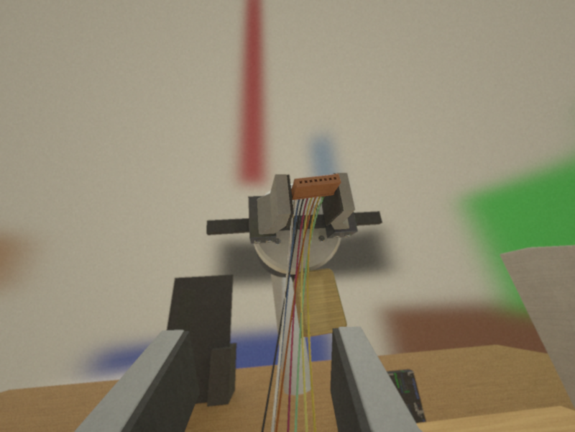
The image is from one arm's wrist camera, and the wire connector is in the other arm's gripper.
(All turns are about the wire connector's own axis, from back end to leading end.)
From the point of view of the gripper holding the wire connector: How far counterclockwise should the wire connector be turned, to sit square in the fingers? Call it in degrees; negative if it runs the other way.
5.1
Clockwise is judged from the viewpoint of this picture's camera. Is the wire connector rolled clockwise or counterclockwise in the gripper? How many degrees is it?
5.1° counterclockwise
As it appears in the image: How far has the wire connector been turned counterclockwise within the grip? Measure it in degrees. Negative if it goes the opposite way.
5.1
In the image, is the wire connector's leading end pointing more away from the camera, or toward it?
Toward
